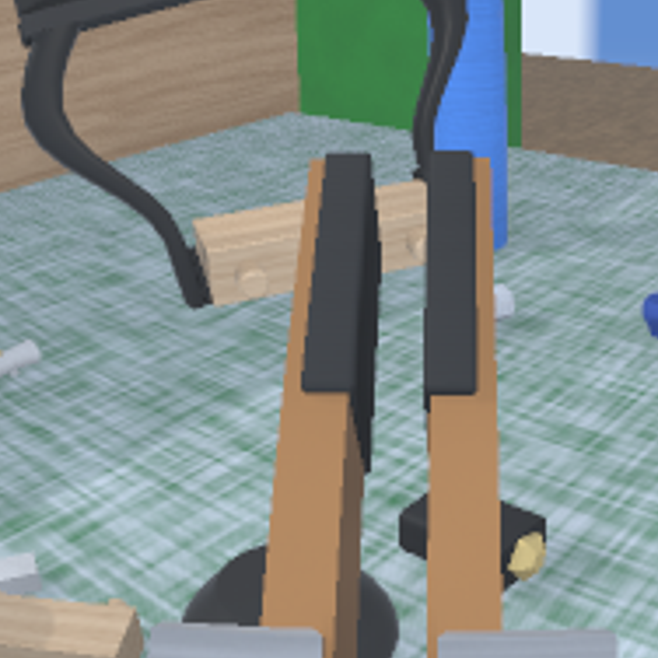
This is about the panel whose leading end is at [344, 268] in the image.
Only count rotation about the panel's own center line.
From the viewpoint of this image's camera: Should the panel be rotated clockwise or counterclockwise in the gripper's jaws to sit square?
counterclockwise
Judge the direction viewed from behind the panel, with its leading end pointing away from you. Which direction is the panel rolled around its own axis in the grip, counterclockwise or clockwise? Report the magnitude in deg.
counterclockwise, 5 deg
